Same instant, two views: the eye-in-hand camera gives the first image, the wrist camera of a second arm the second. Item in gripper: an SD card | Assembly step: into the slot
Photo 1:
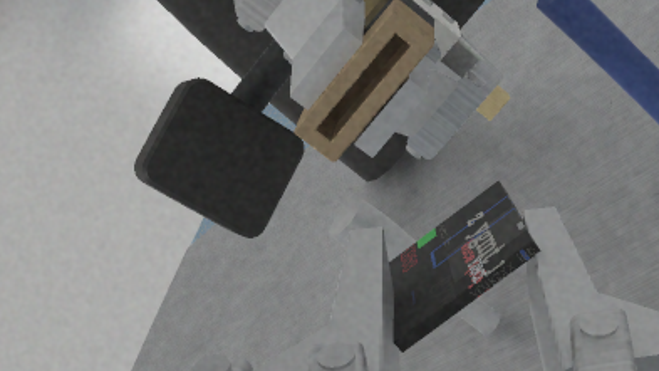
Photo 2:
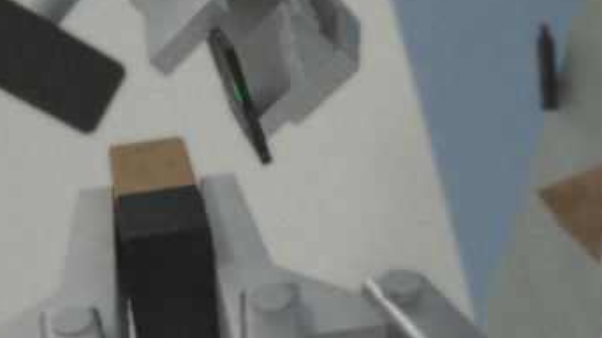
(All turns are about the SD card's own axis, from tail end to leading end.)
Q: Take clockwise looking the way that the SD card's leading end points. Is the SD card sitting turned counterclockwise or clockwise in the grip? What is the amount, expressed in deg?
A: 30 deg counterclockwise

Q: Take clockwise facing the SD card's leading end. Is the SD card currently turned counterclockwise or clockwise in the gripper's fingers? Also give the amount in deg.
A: 30 deg clockwise

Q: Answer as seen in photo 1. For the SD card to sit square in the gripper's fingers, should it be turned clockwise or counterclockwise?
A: clockwise
